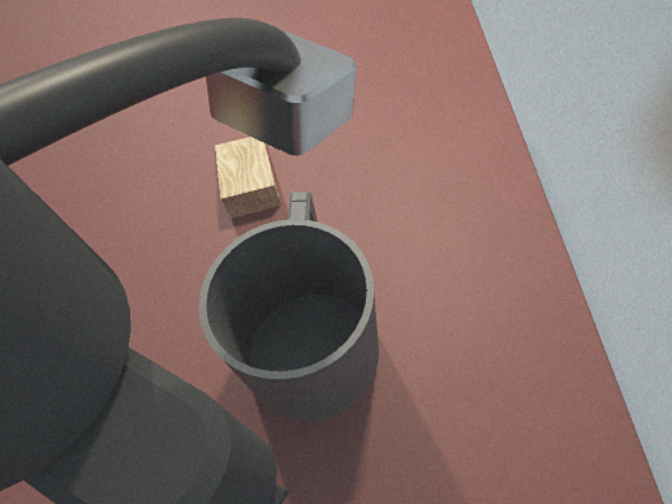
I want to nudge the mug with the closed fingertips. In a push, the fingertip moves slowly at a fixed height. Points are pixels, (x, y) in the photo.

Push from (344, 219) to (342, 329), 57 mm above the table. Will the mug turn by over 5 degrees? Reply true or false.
true

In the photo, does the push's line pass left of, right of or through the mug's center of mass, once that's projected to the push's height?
Right of it

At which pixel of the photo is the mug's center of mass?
(304, 321)

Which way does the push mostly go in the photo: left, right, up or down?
down
